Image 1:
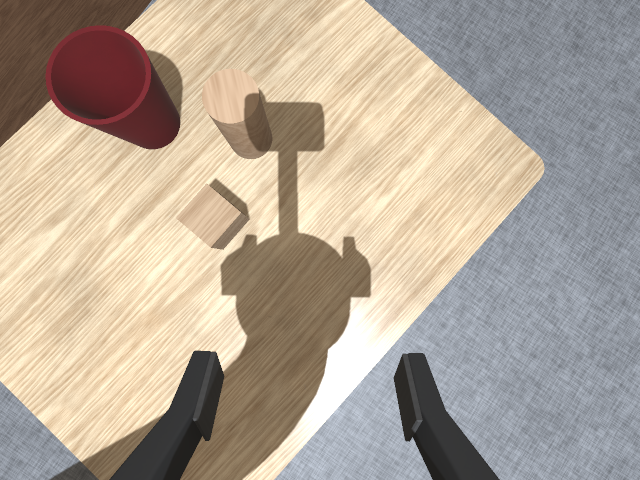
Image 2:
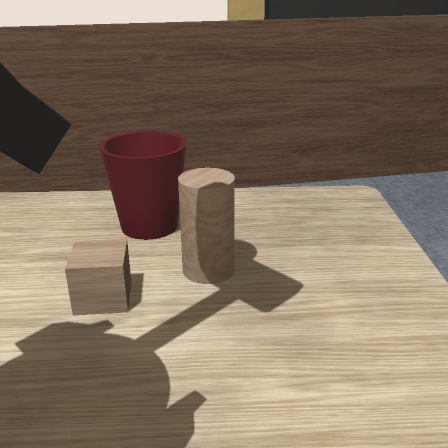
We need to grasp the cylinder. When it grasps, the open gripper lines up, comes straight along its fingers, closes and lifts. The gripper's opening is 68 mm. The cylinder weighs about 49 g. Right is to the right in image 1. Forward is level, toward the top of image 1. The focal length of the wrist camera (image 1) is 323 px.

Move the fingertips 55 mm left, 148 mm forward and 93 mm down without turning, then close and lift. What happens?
It's held firmly, and lifts cleanly.

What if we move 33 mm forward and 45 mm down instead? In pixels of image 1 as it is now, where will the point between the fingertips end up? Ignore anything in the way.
(310, 274)

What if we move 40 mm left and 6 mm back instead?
(205, 380)

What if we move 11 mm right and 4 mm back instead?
(337, 373)

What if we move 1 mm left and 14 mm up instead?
(307, 377)

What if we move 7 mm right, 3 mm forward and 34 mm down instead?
(324, 337)

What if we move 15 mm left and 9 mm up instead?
(267, 372)

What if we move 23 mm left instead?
(249, 365)

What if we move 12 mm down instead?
(309, 355)
